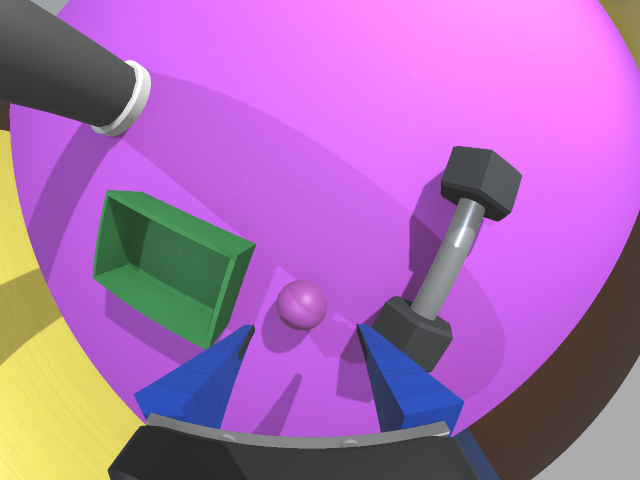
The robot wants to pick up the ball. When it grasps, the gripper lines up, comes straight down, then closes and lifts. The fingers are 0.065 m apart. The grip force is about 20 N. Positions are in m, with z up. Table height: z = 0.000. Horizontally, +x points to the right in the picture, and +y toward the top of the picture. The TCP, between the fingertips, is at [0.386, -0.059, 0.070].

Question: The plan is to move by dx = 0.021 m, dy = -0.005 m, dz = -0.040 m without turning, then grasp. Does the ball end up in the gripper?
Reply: No.

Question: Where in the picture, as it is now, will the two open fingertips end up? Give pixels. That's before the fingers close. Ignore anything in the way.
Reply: [293, 311] and [375, 309]

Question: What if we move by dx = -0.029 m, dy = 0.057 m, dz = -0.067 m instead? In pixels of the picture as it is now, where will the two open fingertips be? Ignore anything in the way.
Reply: [238, 230] and [312, 228]

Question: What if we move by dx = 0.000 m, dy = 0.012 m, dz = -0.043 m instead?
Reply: [266, 289] and [349, 288]

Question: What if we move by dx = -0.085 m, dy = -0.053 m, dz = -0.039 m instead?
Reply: [184, 350] and [249, 357]

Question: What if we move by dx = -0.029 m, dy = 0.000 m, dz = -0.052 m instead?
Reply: [236, 298] and [311, 298]

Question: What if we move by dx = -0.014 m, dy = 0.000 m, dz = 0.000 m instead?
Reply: [234, 326] and [334, 327]

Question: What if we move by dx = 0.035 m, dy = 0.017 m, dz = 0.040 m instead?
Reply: [306, 336] and [438, 326]

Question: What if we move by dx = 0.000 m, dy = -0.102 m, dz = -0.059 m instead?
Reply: [278, 387] and [342, 387]

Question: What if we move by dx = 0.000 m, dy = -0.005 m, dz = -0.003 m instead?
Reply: [256, 332] and [355, 331]
